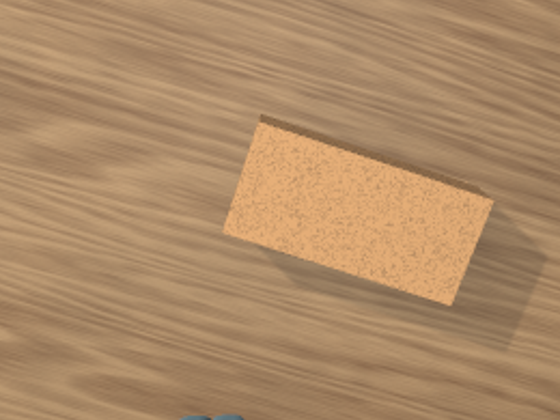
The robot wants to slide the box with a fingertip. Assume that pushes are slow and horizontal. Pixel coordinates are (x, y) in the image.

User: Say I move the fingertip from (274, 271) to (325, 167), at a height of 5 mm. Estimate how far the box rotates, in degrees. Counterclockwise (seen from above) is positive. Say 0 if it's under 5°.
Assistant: -33

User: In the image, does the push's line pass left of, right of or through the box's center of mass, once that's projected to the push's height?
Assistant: Left of it

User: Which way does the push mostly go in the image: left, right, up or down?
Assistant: up
